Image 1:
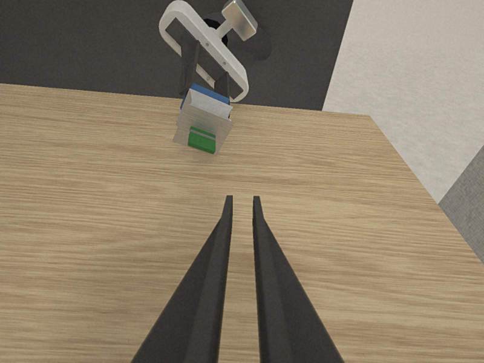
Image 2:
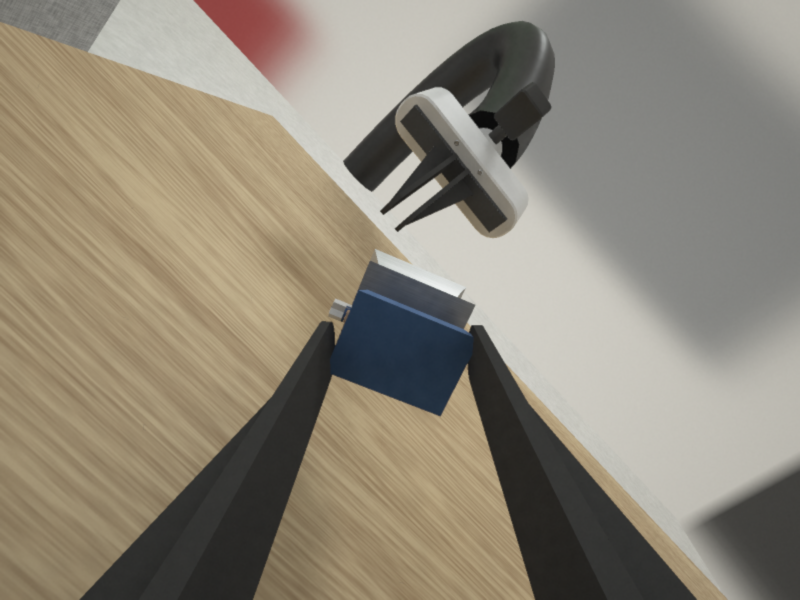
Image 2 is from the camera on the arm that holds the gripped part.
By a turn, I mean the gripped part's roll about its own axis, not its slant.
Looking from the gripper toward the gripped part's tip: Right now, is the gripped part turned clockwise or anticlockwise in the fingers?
clockwise
